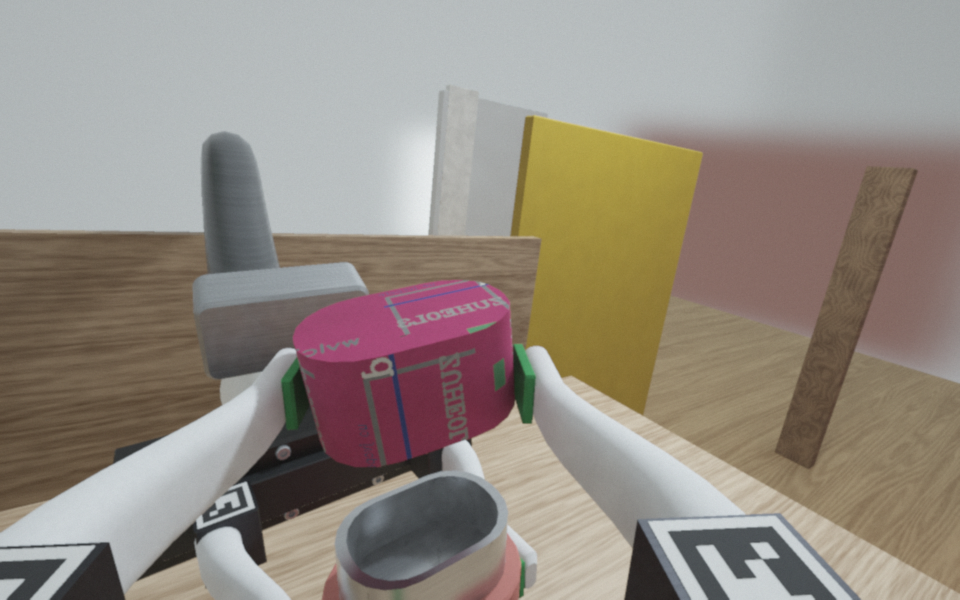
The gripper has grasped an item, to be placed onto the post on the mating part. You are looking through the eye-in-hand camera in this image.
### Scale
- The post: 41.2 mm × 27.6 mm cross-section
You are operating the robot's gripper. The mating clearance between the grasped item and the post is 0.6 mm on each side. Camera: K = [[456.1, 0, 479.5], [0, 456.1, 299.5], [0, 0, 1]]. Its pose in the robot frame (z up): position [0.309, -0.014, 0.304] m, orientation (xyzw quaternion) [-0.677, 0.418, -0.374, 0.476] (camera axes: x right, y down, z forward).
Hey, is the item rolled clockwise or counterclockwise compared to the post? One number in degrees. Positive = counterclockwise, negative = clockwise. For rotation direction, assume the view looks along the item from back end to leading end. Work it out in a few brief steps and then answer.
Across its leading end, its midline runs from x=320, y=437 to x=507, y=381
Matched to the post, that would run from x=324, y=451 to x=496, y=372
So it's rolled about 13° clockwise
Answer: -13
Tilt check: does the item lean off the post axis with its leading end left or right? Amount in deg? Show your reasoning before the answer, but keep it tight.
Leading end at x=419, y=407
20 mm back along its center line: x=407, y=331
If it were straight, that would be at x=418, y=328
The difference has a component of 11.0 px left
At about 4.63 px/mm, that's 11.0 / 4.63 = 2.4 mm
Its back end leans asin(2.4 / 20) = 7° that way, so its leading end points right
Answer: 7° right
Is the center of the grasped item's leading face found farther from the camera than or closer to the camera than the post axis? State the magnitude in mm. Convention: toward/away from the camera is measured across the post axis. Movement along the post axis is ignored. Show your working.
Leading end at x=419, y=407, post at x=425, y=520
Gap along the axis ≈ 26.3 mm
Pushed straight on, it lands at x=421, y=499
Its miss has a component of 21.3 px farther from the camera
Scale that way ≈ 3.04 px/mm
Offset = 21.3 / 3.04 = 7.0 mm
Answer: 7.0 mm farther
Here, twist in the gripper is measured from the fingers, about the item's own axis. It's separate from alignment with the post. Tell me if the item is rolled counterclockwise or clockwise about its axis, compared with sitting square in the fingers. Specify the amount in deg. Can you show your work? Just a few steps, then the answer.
Across its leading end, its midline runs from x=320, y=437 to x=507, y=381
Square in the fingers, that would run from x=322, y=419 to x=515, y=396
So it's rolled about 17° counterclockwise
Answer: 17° counterclockwise
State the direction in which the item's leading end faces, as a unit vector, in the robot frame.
[0.19, -0.12, -0.97]
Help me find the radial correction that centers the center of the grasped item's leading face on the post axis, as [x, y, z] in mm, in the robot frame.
[-5.6, -4.2, -0.1]
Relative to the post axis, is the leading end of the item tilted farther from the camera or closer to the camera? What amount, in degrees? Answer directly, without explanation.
4° farther
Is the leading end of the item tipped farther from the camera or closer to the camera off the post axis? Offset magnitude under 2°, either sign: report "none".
Farther
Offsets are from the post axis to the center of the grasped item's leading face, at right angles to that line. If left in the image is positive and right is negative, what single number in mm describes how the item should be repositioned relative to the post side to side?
-0.9 mm
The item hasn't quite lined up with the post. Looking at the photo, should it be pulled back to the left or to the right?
It should be pulled back to the right.
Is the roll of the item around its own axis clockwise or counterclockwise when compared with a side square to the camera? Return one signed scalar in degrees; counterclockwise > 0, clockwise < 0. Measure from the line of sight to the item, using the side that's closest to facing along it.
+9
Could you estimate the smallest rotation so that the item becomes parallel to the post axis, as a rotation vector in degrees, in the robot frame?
[4, 7, 0]
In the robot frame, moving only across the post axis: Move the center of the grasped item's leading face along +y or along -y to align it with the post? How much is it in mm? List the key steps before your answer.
Move right ≈ 0.9 mm, along [0.49, -0.87, 0.08]
Move farther from the camera ≈ -7.0 mm, along [0.87, 0.49, 0.03]
y: 0.9 × -0.87 + -7.0 × 0.49 = -4.2 mm
Answer: 4.2 mm -y
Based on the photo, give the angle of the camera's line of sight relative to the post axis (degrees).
46
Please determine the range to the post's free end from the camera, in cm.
12.1 cm
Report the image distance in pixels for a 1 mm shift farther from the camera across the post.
3.2
